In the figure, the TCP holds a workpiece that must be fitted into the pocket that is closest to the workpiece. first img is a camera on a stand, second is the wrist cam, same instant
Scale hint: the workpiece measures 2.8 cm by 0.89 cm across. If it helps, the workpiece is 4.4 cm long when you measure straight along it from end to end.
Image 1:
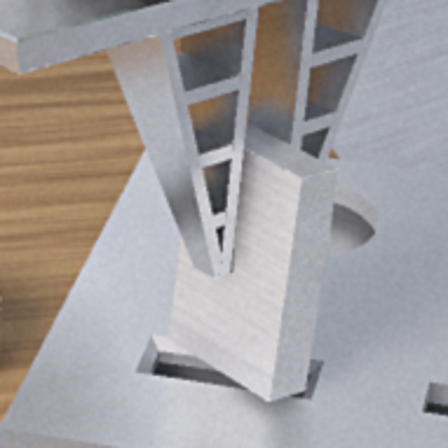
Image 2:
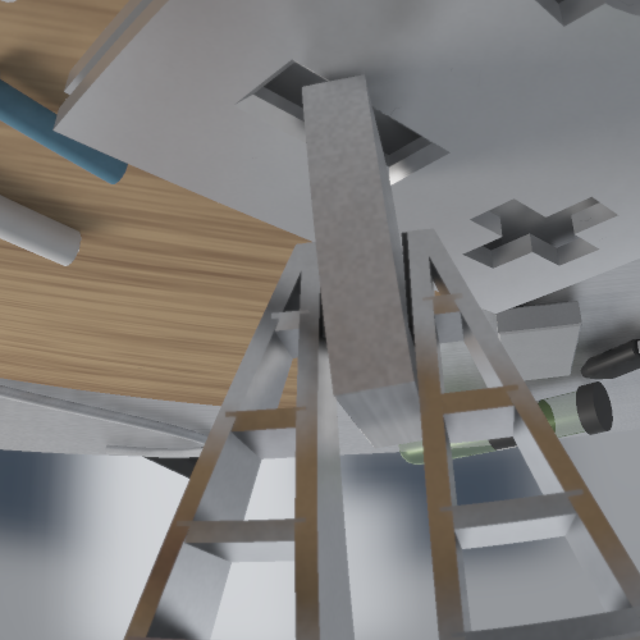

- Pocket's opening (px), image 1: (229, 366)
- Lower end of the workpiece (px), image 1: (235, 364)
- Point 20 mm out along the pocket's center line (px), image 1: (234, 274)
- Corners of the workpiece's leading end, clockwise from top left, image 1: (168, 339), (204, 329), (305, 391), (269, 402)
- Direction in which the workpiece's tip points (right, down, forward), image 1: [-0.07, 0.91, 0.41]
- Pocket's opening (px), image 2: (346, 129)
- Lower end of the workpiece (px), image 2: (350, 138)
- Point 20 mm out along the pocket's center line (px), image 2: (346, 246)
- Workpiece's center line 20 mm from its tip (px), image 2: (365, 252)
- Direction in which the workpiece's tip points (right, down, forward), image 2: [-0.18, -0.83, 0.53]
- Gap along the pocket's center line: 0.9 mm
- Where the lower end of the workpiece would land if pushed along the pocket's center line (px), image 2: (350, 134)
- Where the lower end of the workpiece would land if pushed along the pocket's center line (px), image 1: (235, 368)

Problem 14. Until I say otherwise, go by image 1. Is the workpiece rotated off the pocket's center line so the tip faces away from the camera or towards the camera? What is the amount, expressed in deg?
5° towards

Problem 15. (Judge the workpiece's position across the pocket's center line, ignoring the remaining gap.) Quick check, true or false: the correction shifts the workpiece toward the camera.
False

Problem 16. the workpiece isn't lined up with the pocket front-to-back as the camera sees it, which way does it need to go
back, away from the camera

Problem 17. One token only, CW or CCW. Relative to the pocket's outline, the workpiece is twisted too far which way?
CW

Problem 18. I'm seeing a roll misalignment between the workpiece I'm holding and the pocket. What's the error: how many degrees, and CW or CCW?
37° CW

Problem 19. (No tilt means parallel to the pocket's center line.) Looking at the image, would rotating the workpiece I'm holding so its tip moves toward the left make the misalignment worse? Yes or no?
Yes

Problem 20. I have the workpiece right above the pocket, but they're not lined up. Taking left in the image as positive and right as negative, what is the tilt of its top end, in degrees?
-4°

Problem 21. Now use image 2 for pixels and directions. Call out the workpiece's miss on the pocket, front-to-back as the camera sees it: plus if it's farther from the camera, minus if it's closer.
+1.1 mm

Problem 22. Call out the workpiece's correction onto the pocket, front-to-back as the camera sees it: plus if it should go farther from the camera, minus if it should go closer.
-1.1 mm

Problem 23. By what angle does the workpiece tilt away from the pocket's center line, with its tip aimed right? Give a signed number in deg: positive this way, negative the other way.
-6

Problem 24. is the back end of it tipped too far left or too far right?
right
